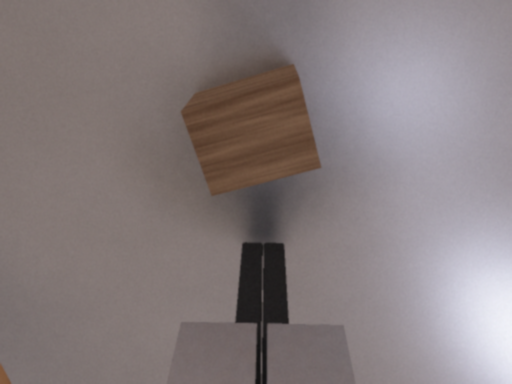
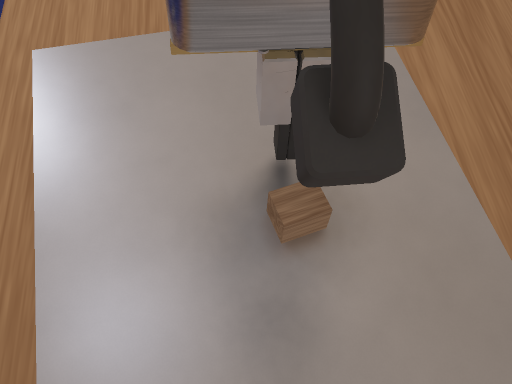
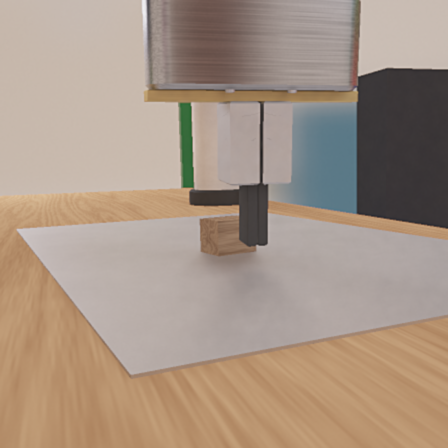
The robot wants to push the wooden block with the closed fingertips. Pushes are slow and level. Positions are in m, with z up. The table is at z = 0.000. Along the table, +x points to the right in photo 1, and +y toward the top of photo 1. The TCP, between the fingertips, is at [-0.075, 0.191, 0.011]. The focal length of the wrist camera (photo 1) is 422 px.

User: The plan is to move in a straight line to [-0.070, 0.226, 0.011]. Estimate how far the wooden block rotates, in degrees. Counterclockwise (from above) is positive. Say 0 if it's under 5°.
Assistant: 14

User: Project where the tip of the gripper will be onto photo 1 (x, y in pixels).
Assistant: [283, 149]

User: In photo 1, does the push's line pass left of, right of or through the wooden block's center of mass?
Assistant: Right of it
